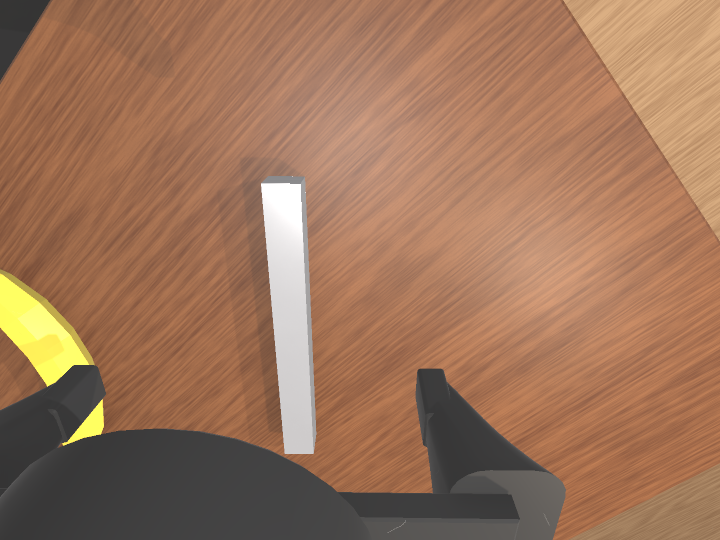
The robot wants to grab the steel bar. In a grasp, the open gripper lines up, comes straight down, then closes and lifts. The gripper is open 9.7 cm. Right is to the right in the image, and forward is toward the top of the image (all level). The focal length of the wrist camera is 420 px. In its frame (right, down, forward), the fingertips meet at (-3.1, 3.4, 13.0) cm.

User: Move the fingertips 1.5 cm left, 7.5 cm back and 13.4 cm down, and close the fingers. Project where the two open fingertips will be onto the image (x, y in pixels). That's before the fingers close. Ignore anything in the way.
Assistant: (221, 340) and (364, 341)

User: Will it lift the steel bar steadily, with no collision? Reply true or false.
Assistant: true

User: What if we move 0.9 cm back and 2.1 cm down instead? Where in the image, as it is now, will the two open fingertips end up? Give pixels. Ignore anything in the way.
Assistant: (142, 362) and (408, 365)
